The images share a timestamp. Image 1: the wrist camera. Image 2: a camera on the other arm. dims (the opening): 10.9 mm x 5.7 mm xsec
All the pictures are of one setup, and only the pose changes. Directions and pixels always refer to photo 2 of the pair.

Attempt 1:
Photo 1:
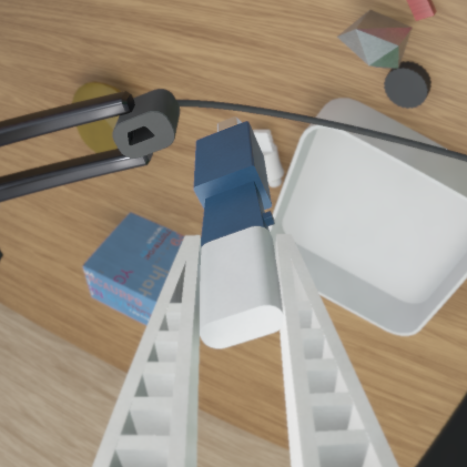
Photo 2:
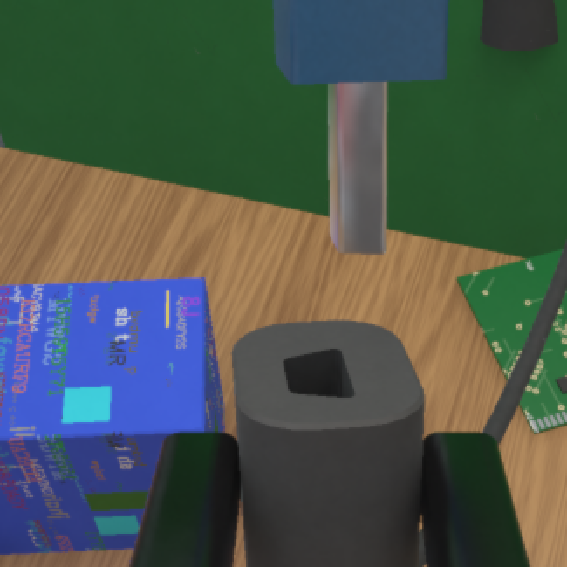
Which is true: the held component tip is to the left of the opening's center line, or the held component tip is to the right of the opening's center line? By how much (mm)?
4 mm right
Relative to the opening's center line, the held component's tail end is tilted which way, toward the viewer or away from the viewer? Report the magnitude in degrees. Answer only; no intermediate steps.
2° away
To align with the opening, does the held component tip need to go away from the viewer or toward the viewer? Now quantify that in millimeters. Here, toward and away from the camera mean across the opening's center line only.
34 mm toward
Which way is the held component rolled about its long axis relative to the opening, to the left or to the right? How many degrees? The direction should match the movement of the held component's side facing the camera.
1° right
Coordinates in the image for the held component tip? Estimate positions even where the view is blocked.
x=356, y=244

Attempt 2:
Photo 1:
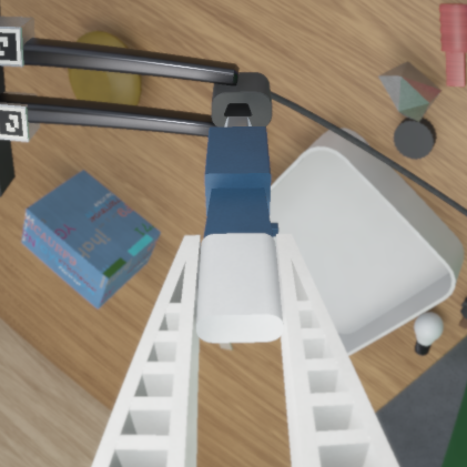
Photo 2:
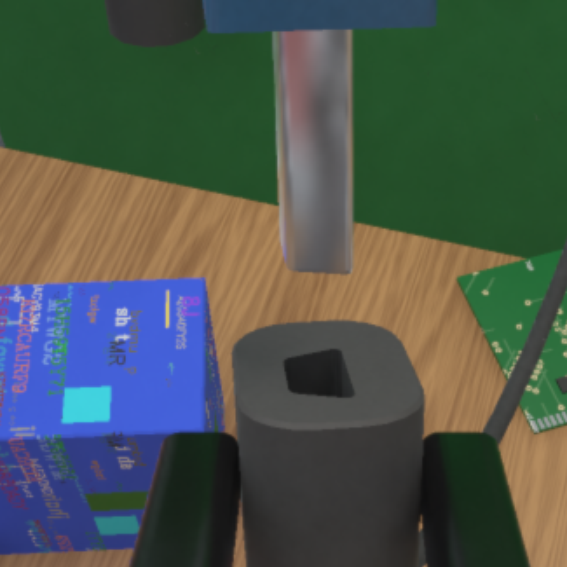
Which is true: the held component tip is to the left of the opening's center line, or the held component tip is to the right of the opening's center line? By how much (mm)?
0 mm
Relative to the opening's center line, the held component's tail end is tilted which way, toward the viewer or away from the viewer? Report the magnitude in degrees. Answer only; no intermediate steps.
0°
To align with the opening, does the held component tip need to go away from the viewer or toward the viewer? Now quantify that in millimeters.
0 mm
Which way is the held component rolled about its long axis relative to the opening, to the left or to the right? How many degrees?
0°
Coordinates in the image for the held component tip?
x=314, y=256

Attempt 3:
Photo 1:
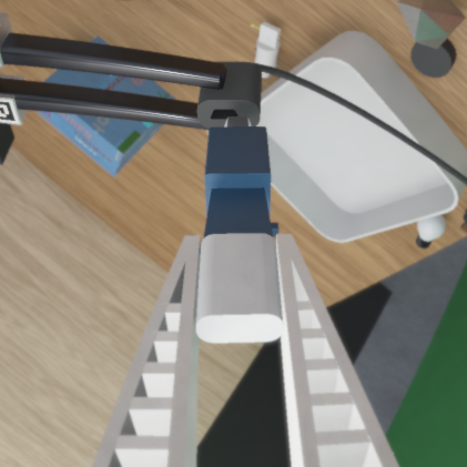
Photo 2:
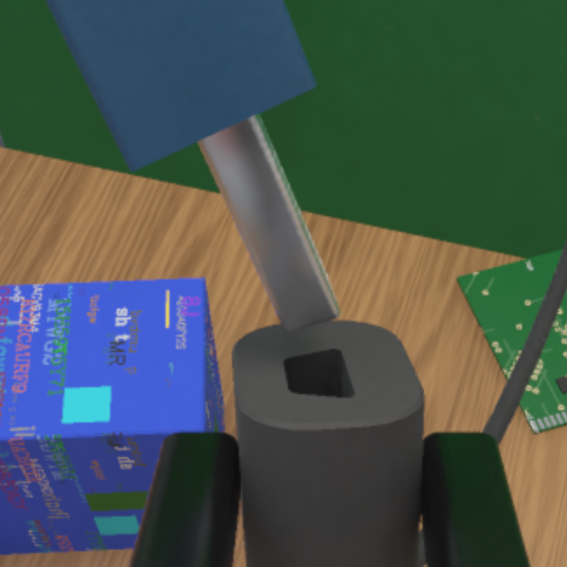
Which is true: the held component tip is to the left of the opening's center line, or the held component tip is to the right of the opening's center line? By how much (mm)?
1 mm left
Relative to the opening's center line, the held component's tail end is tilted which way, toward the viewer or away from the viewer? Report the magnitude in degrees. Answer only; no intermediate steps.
2° away
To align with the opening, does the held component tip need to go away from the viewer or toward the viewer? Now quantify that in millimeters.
5 mm toward
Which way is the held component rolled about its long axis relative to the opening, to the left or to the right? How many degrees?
1° left
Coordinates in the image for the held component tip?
x=309, y=310

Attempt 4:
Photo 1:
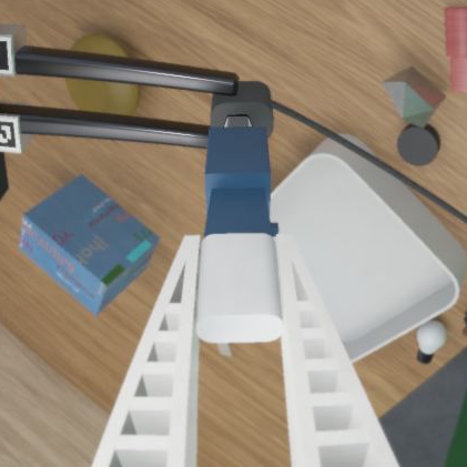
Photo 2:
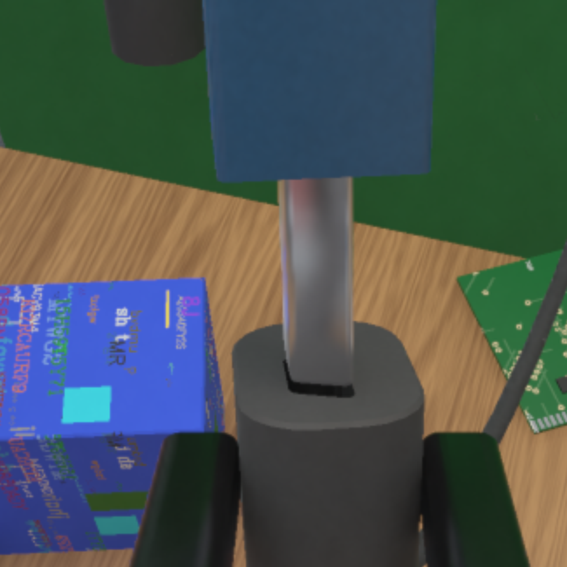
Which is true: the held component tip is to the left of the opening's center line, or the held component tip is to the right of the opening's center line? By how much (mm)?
0 mm
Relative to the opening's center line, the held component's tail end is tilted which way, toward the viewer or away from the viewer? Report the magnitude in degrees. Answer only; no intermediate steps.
0°
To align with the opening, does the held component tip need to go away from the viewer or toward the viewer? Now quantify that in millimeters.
0 mm
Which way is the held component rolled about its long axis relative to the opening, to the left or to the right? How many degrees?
0°
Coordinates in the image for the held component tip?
x=316, y=364
